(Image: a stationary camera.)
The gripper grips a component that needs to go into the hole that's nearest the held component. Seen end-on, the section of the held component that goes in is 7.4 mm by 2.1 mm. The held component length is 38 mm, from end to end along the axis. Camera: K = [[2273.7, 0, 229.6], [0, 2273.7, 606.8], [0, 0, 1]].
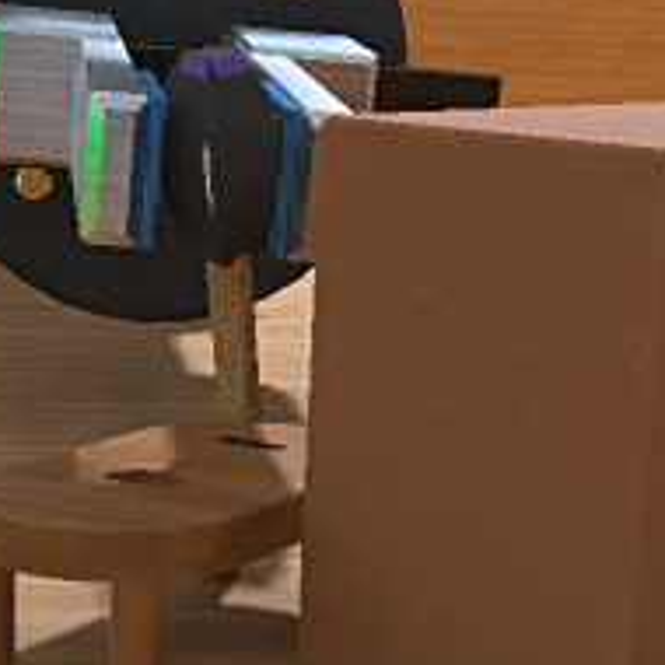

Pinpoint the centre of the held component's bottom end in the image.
(240, 414)
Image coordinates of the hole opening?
(252, 443)
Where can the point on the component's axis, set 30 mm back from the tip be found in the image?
(217, 132)
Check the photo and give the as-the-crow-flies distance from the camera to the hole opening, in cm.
23.7 cm
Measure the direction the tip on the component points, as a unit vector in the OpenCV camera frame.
[0.08, 0.90, 0.43]
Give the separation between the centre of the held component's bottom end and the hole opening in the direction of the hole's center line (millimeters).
2.3 mm
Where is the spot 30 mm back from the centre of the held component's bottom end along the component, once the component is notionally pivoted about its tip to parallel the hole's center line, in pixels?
(251, 124)
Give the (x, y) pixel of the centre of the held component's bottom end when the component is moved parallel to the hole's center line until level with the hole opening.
(239, 436)
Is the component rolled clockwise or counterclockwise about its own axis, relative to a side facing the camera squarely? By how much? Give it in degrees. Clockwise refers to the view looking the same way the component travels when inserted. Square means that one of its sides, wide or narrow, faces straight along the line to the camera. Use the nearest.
Counterclockwise, 27°
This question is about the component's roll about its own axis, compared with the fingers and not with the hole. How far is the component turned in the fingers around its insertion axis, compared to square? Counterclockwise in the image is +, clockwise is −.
25°
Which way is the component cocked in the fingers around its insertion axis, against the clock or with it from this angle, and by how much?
Against the clock, 25°
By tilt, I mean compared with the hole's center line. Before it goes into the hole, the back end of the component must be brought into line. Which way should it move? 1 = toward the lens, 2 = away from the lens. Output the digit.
2
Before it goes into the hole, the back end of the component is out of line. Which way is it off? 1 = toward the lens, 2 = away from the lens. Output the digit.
1
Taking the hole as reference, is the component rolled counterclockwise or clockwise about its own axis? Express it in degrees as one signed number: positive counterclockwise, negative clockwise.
-31
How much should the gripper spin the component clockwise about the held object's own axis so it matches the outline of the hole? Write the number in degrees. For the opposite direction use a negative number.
-31
